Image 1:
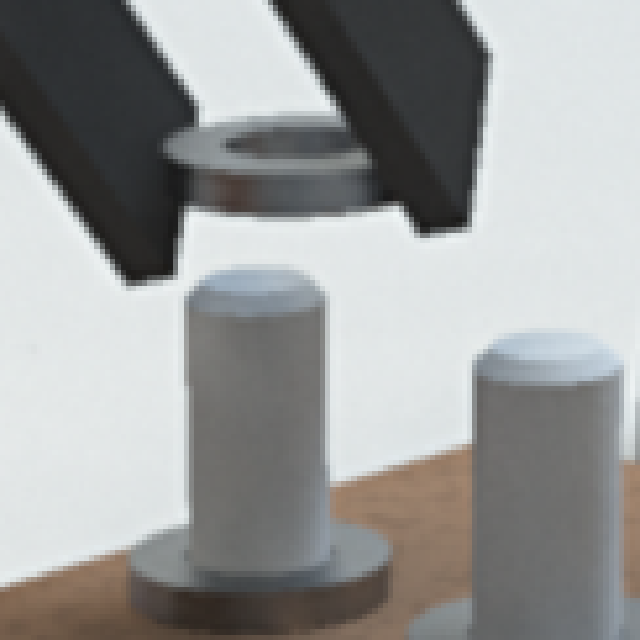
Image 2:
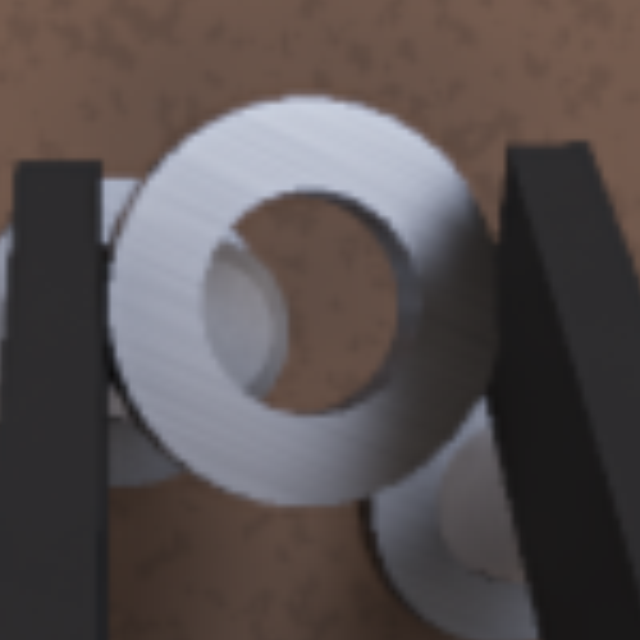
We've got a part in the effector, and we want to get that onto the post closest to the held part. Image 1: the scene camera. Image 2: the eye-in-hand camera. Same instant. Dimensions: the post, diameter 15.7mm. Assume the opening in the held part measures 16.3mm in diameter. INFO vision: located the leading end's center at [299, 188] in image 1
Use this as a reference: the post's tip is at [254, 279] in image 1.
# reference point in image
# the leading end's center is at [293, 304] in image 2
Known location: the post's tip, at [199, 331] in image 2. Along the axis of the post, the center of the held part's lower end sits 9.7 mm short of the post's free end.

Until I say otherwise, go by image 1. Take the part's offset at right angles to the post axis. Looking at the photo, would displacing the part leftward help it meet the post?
Yes

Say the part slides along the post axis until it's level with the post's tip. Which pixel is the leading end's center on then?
[301, 277]

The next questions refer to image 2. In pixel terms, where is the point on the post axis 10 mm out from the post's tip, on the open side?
[232, 330]

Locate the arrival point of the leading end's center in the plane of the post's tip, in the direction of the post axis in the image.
[257, 307]

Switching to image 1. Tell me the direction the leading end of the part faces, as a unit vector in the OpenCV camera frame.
[0.05, 0.92, 0.40]

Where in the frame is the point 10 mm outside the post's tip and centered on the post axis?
[253, 187]

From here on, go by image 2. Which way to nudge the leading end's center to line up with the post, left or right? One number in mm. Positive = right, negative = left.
-4.7

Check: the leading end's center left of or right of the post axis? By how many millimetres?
Right, 4.7 mm
